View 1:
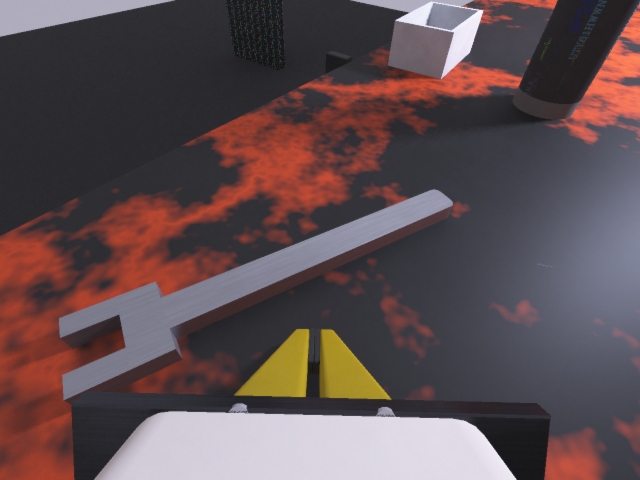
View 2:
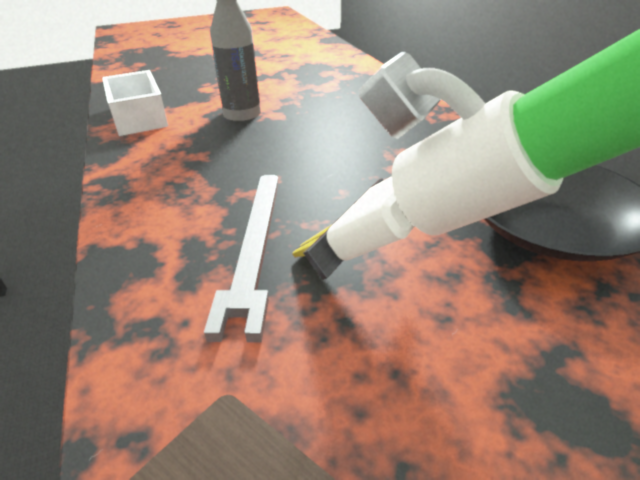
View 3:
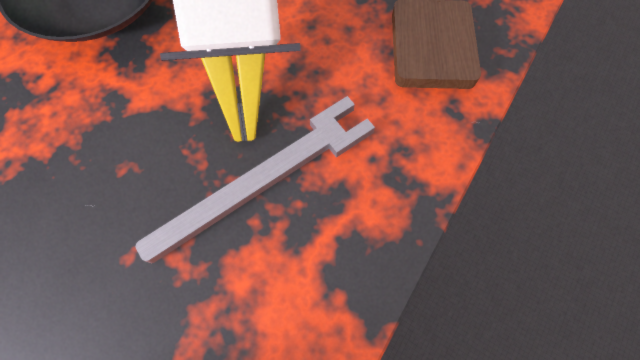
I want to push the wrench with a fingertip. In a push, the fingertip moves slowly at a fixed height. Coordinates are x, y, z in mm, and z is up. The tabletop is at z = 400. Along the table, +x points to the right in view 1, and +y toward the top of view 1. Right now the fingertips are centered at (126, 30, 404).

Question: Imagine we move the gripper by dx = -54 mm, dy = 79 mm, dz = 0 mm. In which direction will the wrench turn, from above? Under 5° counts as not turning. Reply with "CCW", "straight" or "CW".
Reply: CW

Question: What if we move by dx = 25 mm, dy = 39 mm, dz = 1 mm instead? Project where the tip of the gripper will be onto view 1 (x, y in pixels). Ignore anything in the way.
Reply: (360, 267)
